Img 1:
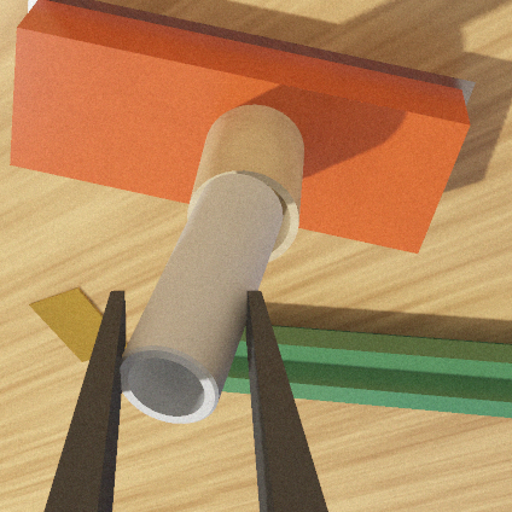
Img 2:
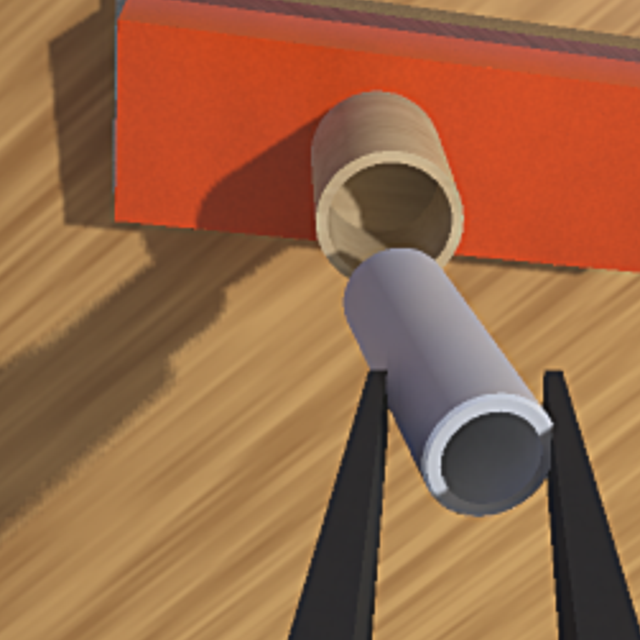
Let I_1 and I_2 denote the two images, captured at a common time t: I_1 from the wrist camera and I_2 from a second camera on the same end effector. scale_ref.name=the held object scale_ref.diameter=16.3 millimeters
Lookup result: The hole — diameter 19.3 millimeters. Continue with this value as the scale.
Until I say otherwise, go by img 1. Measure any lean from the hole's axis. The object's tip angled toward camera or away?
toward
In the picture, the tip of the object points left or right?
right
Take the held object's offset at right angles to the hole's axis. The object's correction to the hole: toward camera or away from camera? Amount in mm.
Away from camera, 8.1 mm.
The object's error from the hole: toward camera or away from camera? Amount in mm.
Toward camera, 8.1 mm.
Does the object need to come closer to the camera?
No.
